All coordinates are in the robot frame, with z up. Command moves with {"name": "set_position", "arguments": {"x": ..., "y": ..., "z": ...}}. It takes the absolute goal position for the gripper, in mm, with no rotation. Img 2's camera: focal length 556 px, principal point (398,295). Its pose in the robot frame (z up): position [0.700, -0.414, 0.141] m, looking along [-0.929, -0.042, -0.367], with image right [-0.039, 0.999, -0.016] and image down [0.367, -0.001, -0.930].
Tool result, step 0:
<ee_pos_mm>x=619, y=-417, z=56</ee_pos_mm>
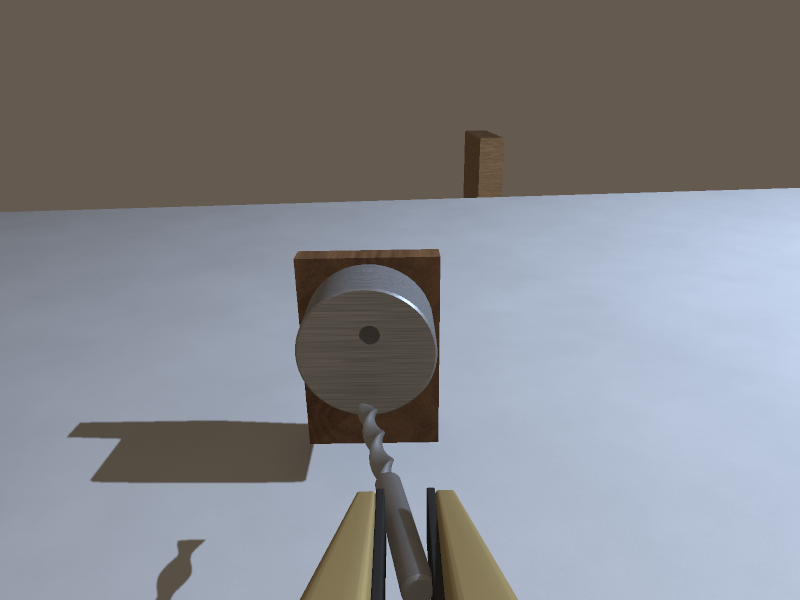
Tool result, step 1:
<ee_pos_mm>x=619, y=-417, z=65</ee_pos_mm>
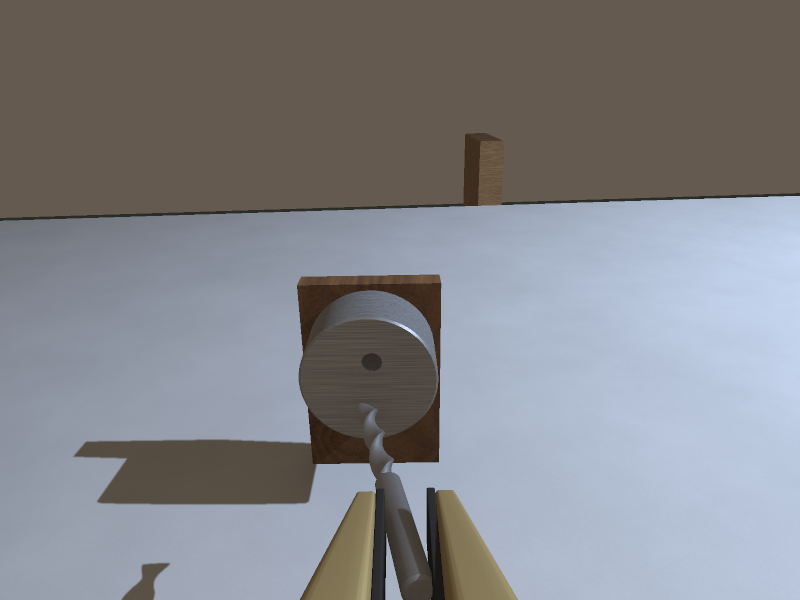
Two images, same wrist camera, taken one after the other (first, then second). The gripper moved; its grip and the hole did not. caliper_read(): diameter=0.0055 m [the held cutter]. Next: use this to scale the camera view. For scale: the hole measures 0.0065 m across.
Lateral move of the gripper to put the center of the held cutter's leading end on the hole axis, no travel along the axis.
{"name": "set_position", "arguments": {"x": 619, "y": -417, "z": 66}}

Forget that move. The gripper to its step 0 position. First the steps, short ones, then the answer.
Now at x=619, y=-417, z=65
Move by x=0, y=0, z=-9
x: 619 + 0 = 619
y: -417 + 0 = -417
z: 65 - 9 = 56
Answer: {"name": "set_position", "arguments": {"x": 619, "y": -417, "z": 56}}
